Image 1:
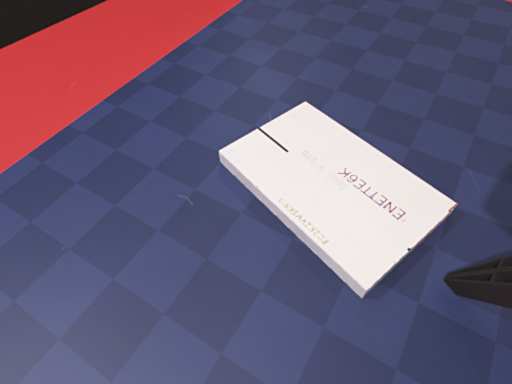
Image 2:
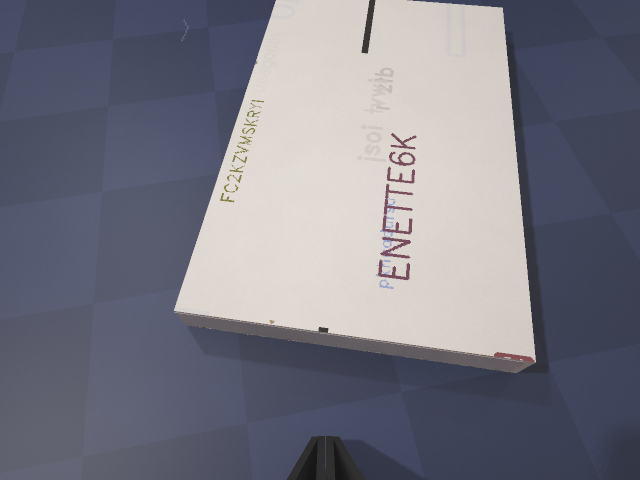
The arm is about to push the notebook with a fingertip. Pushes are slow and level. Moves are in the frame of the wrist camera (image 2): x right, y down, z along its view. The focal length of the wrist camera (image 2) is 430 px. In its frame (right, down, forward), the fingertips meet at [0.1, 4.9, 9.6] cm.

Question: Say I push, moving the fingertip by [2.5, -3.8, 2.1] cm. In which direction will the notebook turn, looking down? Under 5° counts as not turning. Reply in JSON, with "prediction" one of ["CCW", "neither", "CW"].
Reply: {"prediction": "CCW"}
